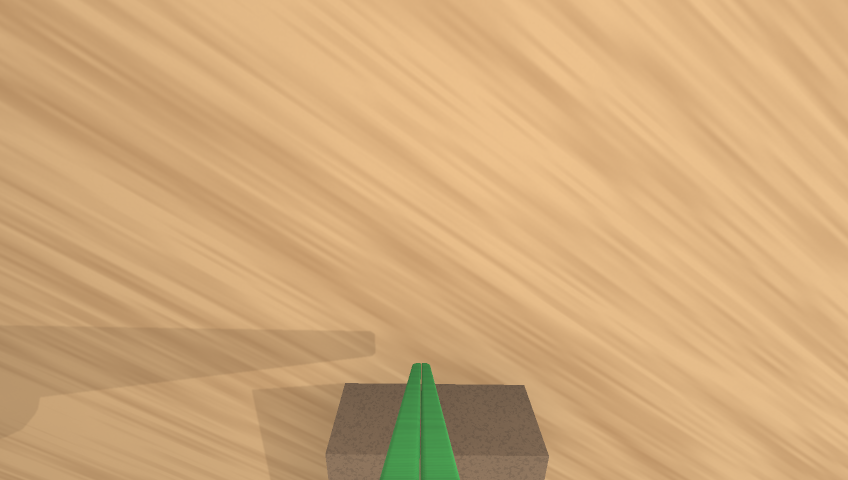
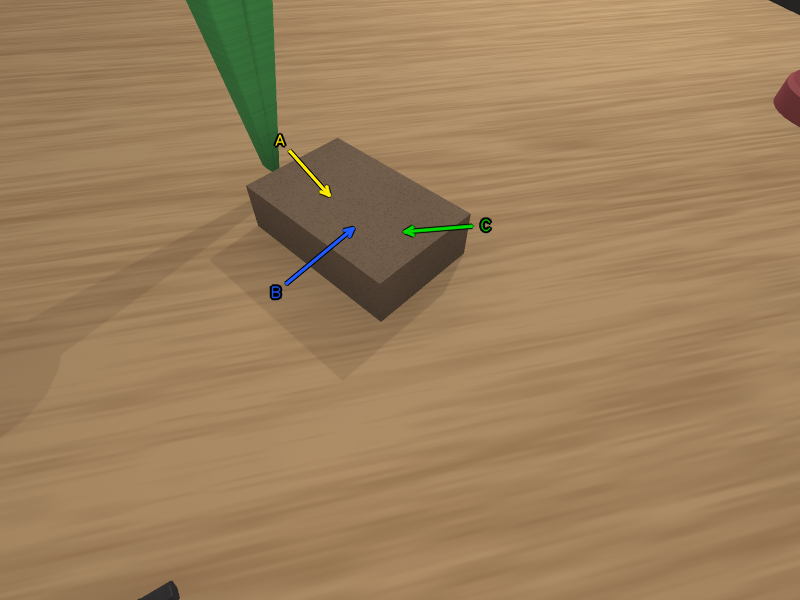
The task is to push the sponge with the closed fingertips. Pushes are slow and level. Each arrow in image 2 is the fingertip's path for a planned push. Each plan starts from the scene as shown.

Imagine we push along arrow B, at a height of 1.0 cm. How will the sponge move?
It slides along with almost no turn.

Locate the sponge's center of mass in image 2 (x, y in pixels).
(357, 220)

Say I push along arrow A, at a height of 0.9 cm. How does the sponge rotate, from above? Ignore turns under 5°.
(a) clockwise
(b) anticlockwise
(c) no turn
c
